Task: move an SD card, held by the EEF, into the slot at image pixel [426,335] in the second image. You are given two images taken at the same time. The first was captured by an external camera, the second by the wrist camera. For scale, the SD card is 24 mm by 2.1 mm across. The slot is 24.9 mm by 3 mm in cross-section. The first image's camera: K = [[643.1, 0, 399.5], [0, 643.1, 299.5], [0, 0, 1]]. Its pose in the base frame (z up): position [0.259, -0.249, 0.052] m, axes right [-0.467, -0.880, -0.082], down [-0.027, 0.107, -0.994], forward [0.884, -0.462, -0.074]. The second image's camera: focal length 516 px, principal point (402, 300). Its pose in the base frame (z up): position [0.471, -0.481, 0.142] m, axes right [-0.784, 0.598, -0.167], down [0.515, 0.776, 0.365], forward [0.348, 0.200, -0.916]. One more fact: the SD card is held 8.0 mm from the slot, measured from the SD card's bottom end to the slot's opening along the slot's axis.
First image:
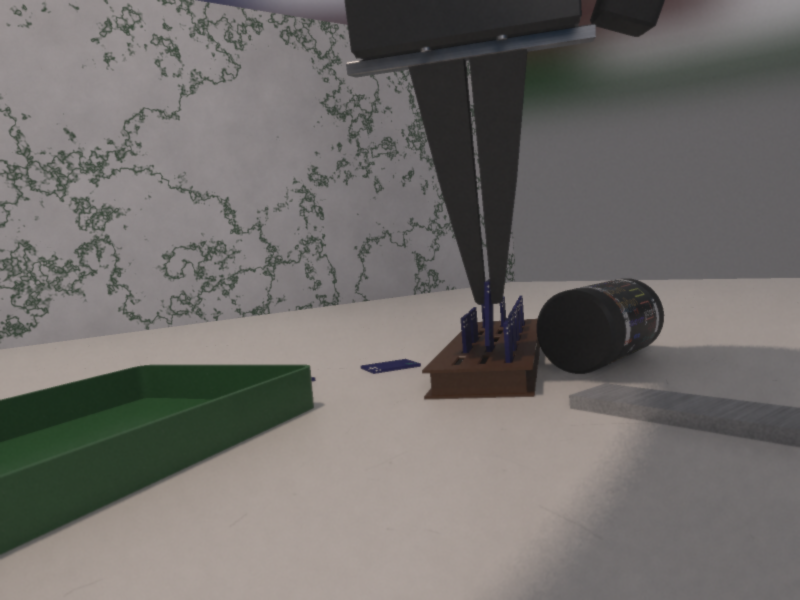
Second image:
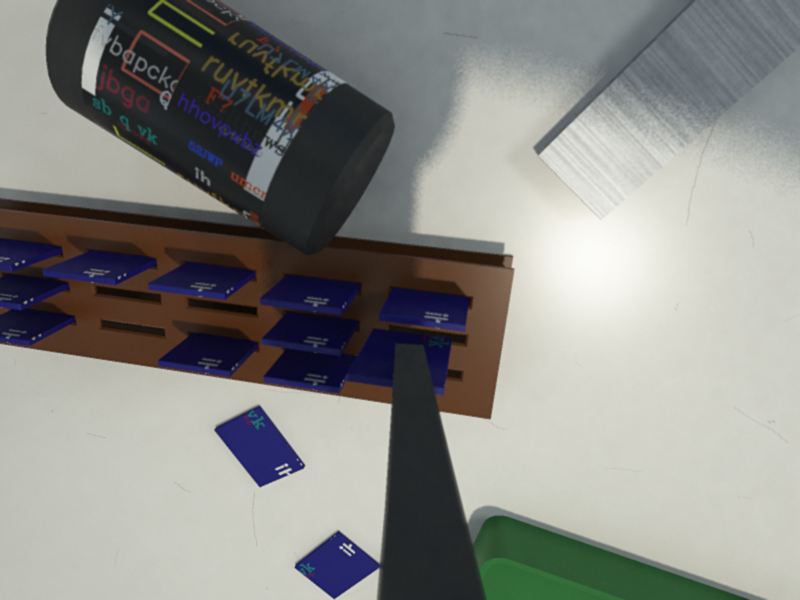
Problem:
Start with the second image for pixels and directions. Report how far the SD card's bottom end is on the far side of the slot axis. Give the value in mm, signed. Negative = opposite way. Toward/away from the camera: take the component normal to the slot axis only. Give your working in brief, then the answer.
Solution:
The second image: leading end at (412, 336), slot at (426, 335)
The first image: leading end at (489, 342), slot at (484, 359)
Let g be the gap along the axis, d the offset away from the second image's camera, and s the offset to the right in the second image
s ≈ -4.0 mm
In the second image it looks 1.5 mm out along the axis: 0.44 g + 0.9 d + 0.02 s = 1.5
In the first image it looks 8.5 mm out along the axis: 0.98 g + 0.05 d - 0.17 s = 8.5
Solving: g = 8.1 mm, d = -2.2 mm
=> -2.2
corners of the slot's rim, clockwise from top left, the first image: (483, 355), (489, 354), (484, 363), (478, 364)
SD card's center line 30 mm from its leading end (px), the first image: (488, 284)
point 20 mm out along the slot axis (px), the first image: (481, 320)
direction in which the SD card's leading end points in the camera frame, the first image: [0.02, 0.99, 0.10]
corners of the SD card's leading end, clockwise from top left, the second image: (373, 327), (452, 338), (451, 344), (373, 334)
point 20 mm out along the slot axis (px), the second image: (417, 365)
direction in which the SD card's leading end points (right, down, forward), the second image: [0.15, -0.31, 0.94]
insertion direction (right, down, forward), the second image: [0.17, -0.37, 0.92]
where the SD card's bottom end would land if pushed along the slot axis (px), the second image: (416, 325)
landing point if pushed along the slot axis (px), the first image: (490, 357)
